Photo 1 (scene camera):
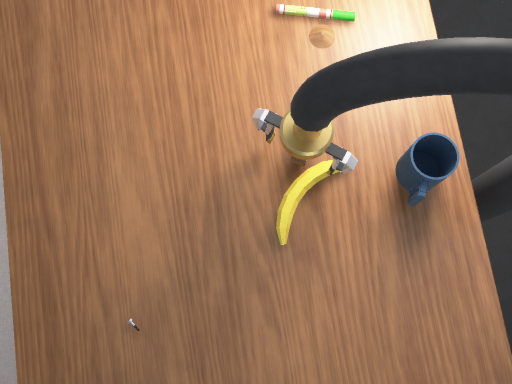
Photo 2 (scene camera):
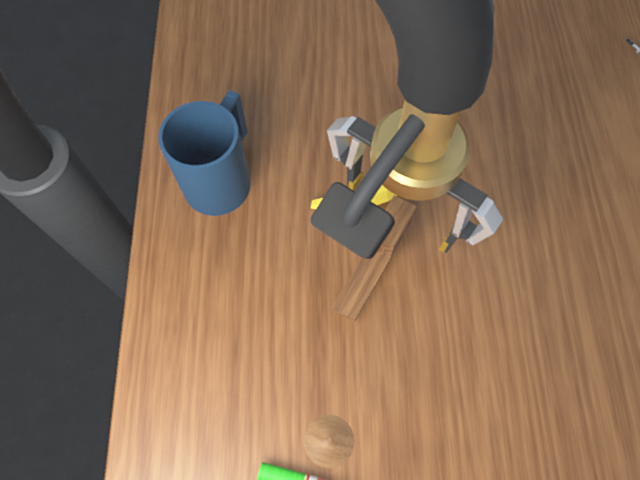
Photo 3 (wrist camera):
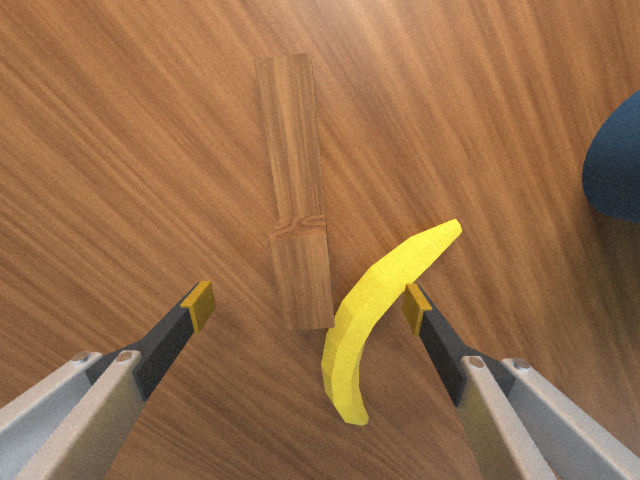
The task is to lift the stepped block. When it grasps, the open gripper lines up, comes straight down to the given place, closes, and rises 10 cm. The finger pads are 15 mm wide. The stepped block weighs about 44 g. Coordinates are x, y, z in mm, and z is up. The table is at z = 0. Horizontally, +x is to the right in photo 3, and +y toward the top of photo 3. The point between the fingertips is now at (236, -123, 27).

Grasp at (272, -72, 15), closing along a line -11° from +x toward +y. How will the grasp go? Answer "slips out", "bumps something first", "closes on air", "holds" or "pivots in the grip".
closes on air
